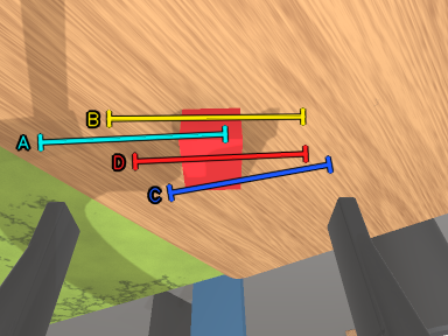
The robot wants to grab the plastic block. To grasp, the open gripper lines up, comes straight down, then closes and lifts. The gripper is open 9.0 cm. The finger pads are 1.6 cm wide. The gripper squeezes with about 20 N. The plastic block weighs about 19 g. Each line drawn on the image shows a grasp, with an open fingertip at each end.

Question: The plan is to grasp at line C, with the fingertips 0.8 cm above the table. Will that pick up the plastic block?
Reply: No.
